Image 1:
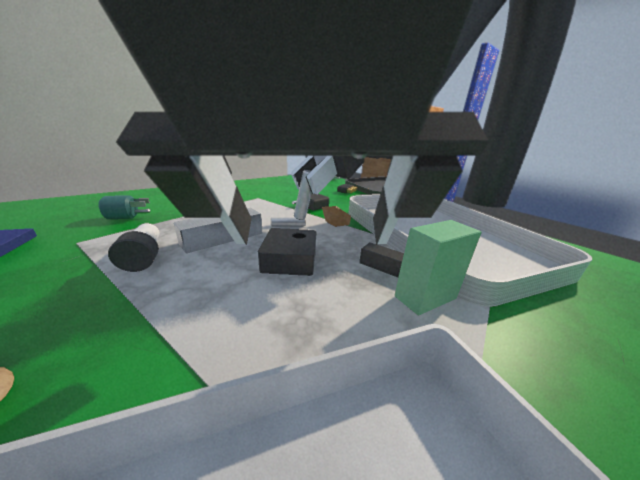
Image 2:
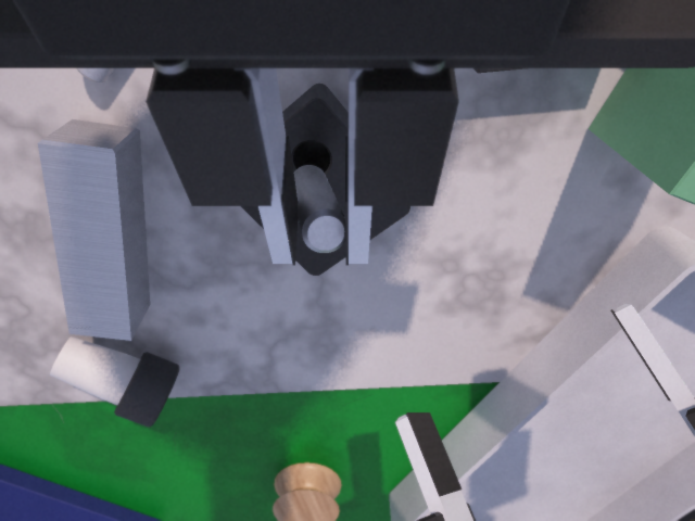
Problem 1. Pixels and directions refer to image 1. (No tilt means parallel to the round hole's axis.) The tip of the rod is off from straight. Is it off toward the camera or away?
away
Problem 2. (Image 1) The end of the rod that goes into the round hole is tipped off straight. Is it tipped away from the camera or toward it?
away
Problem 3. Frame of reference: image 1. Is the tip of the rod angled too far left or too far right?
Too far left
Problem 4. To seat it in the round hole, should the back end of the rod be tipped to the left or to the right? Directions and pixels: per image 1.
left
